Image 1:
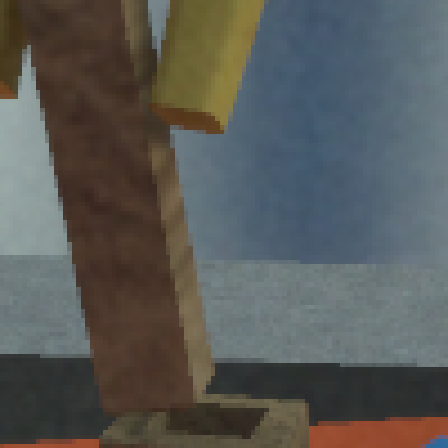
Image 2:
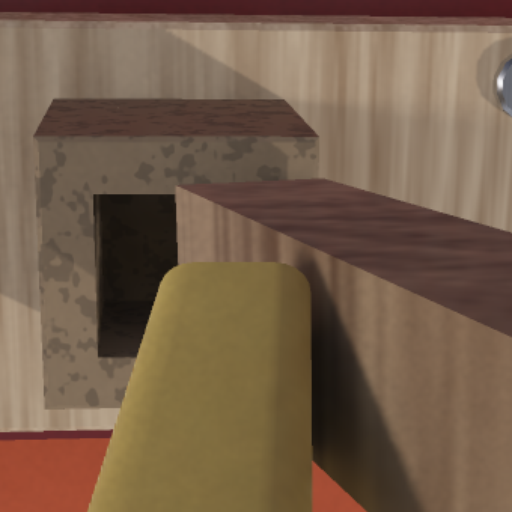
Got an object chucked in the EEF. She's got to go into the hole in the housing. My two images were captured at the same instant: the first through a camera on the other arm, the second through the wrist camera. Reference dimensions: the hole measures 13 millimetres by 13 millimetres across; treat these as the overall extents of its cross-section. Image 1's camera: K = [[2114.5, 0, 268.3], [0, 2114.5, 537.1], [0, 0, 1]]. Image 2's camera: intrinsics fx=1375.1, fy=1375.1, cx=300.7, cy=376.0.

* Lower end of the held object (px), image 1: (160,398)
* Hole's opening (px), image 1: (207,418)
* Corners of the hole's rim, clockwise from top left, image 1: (167,400), (269,408), (249,438), (142,429)
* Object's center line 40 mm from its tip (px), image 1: (97,68)
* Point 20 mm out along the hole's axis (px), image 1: (210,257)
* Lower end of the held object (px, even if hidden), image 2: (249,256)
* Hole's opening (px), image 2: (179,276)
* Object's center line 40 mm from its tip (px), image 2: (456,370)
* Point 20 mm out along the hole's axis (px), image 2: (188,348)
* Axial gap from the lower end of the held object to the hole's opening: 2.8 mm
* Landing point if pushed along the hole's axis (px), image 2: (247,248)
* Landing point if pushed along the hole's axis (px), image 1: (160,420)
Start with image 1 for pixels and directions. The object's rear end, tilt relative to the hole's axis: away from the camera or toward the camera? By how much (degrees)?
Toward, 2°
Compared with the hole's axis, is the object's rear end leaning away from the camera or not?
No
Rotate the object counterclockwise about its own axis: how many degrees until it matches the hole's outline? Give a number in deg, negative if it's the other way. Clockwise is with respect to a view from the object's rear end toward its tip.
-1
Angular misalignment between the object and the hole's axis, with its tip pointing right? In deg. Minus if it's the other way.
11
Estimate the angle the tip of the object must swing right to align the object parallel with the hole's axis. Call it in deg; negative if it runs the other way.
-11
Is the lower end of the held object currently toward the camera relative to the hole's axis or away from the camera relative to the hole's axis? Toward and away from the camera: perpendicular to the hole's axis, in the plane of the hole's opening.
Toward
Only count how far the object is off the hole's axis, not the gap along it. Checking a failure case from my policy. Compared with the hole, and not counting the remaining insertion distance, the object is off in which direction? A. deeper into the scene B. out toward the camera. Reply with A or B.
B
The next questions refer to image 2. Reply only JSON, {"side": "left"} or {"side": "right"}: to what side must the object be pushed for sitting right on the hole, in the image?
{"side": "left"}
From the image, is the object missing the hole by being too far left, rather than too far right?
No
